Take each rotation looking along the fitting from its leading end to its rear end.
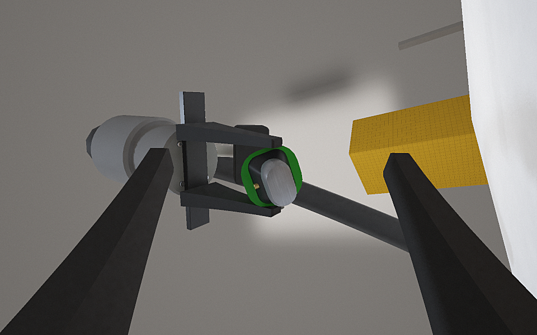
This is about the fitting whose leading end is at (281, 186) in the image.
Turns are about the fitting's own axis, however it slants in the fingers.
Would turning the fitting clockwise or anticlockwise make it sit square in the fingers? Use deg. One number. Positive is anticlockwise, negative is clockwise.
-19
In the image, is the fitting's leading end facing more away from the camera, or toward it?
toward
